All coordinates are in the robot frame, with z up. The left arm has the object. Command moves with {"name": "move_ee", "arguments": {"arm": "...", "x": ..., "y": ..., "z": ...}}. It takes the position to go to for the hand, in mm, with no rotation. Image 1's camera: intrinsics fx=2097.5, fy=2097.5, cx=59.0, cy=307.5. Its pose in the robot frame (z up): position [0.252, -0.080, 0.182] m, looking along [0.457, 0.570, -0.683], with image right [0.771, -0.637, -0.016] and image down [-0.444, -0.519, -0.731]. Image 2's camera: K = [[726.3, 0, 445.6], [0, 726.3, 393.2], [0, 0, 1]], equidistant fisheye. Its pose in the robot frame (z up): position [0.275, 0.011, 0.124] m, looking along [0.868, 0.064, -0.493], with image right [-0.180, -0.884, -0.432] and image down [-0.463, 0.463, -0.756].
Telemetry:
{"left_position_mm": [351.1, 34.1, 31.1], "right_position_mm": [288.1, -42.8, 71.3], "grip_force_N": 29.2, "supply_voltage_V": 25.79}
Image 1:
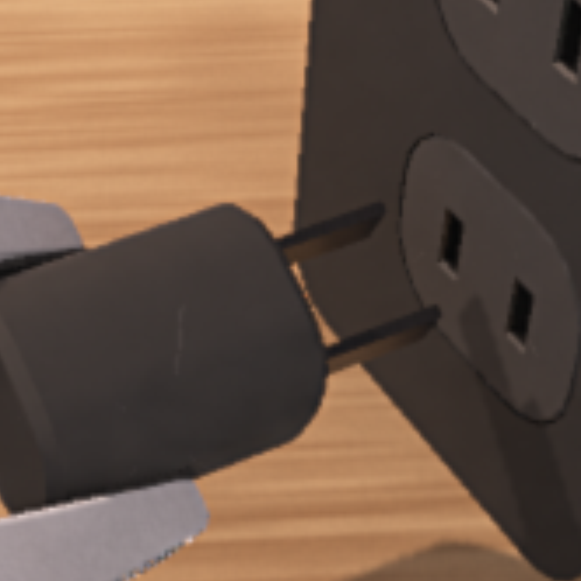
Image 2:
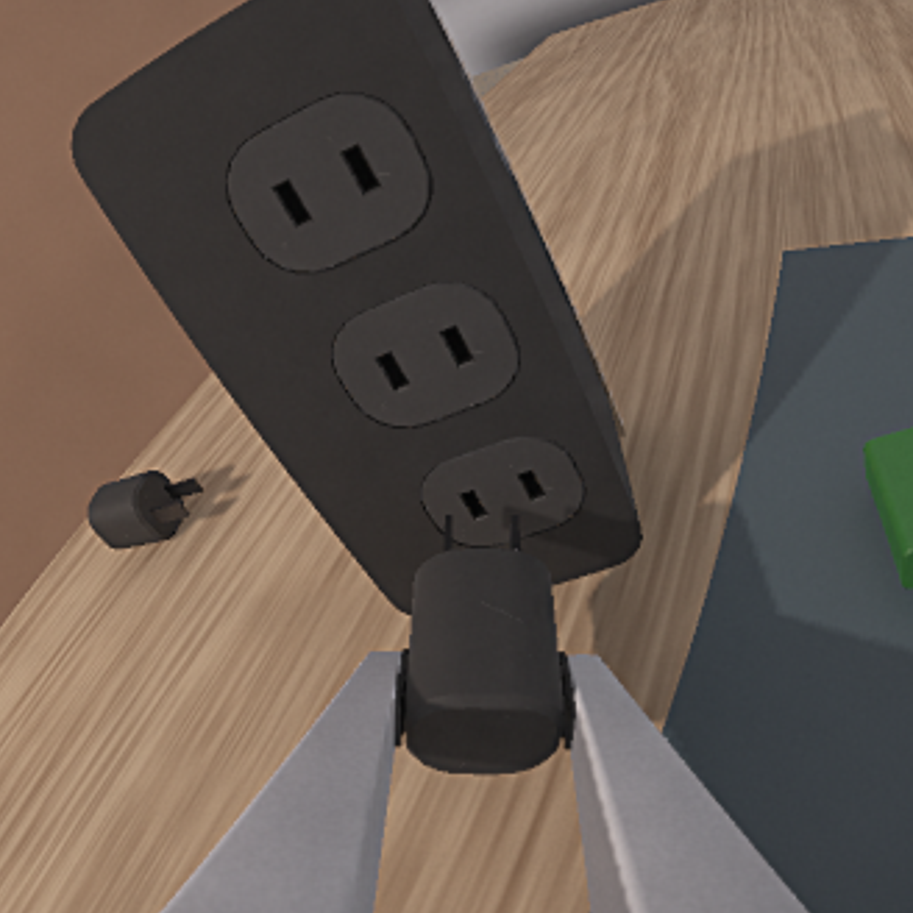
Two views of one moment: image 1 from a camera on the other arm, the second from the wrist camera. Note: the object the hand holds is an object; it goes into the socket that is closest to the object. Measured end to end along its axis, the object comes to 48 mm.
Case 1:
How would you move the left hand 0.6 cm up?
{"name": "move_ee", "arguments": {"arm": "left", "x": 351.1, "y": 34.1, "z": 37.1}}
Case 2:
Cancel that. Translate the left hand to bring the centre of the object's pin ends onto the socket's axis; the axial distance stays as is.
{"name": "move_ee", "arguments": {"arm": "left", "x": 350.0, "y": 29.7, "z": 30.4}}
